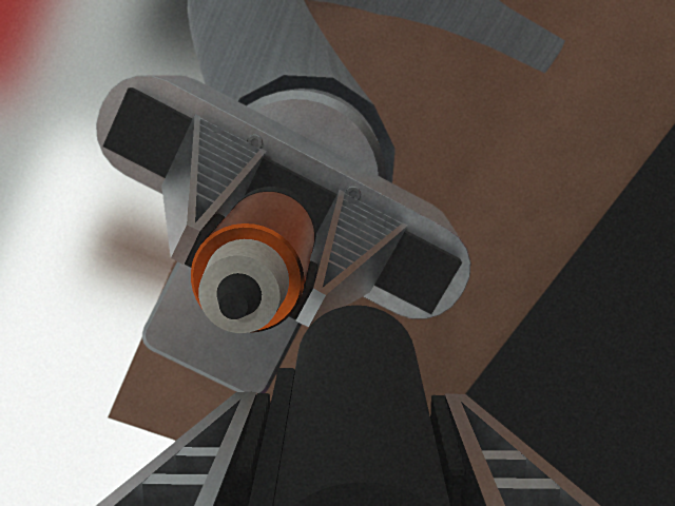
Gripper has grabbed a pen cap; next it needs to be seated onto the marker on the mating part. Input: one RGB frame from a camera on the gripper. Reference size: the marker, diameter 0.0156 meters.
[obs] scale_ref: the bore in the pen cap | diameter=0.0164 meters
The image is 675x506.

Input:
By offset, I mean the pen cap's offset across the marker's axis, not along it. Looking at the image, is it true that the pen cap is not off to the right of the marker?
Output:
No

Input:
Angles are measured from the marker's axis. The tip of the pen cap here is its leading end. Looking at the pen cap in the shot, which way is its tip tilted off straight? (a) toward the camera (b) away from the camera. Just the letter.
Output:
a

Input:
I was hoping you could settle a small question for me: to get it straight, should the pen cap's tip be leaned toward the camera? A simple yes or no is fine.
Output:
No

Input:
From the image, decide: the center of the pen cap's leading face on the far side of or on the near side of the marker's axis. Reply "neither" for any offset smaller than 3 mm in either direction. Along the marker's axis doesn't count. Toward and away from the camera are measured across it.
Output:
far side

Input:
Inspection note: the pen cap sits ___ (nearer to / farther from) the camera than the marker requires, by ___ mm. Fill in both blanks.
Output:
Farther from, 4 mm

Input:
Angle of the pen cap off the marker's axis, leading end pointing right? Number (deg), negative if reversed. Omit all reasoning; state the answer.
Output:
-1

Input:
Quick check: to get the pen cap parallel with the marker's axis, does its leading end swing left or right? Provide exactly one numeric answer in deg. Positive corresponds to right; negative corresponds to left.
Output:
+1

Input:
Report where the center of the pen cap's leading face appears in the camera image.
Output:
[356, 359]

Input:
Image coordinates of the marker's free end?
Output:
[233, 306]

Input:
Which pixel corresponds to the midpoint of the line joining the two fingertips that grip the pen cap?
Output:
[350, 418]

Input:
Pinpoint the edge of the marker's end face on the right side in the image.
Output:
[247, 309]

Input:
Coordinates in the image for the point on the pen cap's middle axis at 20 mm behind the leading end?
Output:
[358, 422]

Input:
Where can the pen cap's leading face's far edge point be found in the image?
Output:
[343, 411]

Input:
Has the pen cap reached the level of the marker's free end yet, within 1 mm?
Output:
yes

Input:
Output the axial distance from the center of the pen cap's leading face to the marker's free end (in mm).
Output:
1

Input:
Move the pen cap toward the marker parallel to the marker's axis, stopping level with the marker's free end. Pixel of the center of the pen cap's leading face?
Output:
[356, 357]

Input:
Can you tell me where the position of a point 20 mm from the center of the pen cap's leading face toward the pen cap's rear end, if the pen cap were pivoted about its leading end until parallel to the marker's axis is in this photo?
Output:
[357, 417]
